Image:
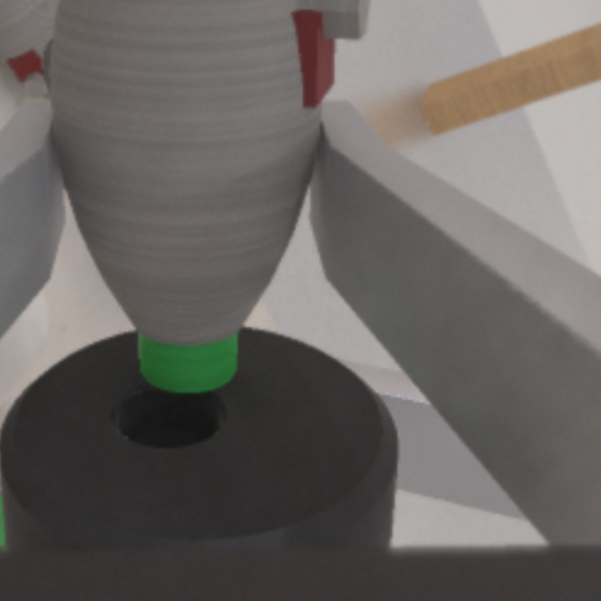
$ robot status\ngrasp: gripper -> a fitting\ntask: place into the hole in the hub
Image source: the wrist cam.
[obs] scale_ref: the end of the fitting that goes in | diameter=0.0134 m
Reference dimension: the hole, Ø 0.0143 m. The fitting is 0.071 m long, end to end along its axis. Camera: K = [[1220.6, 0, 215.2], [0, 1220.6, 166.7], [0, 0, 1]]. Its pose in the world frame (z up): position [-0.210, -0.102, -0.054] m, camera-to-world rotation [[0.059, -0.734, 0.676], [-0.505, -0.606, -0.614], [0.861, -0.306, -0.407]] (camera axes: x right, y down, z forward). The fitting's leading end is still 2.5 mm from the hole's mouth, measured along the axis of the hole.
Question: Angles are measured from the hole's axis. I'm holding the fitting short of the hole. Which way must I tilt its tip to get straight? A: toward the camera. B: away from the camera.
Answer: B

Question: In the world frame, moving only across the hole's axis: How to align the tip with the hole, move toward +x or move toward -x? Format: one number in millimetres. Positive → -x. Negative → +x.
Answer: 6.3

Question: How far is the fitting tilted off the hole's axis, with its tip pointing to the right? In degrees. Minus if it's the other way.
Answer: 0

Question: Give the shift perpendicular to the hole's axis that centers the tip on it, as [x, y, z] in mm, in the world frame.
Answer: [-6.3, 3.5, -0.5]

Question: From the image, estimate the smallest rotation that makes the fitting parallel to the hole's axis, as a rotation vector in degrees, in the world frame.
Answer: [0, -2, 4]

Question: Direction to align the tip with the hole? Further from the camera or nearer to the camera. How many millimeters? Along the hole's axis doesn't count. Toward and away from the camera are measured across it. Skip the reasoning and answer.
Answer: 6.6 mm nearer

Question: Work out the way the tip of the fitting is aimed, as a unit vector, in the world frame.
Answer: [-0.48, -0.77, -0.42]

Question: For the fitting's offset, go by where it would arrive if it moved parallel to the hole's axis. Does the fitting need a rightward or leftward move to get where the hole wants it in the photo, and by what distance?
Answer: Leftward, 2.8 mm

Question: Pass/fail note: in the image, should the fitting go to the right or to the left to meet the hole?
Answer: To the left
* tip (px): [188, 370]
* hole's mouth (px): [168, 412]
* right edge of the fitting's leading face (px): [234, 369]
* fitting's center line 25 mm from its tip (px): [187, 201]
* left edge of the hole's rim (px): [115, 413]
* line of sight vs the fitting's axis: 62°
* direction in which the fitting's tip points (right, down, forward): [0.00, 0.95, 0.32]
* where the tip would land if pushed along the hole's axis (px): [188, 385]
